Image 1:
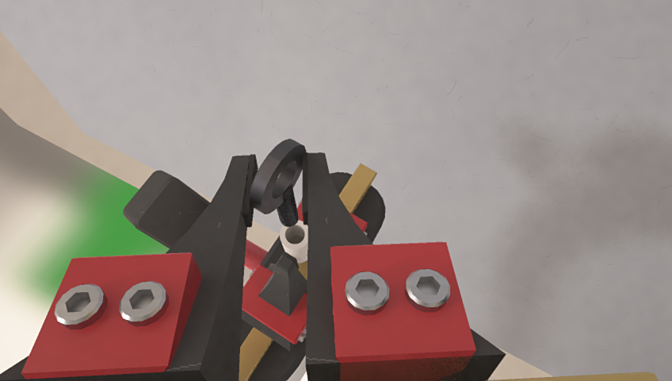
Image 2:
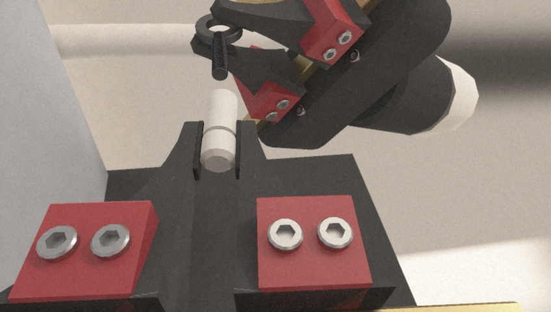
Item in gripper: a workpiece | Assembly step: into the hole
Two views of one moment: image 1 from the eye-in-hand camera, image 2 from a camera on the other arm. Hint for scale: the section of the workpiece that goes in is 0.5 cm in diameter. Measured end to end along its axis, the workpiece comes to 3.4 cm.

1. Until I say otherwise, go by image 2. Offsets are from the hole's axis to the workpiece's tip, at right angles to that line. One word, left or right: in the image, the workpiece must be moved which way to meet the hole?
right

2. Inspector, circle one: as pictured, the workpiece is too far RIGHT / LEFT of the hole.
Left

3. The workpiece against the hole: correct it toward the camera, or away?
away

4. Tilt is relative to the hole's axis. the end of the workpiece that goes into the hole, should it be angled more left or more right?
left

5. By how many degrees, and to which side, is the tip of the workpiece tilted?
3.7° to the right

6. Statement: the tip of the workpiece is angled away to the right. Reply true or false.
true

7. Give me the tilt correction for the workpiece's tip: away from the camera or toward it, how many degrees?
Toward the camera, 2.9°
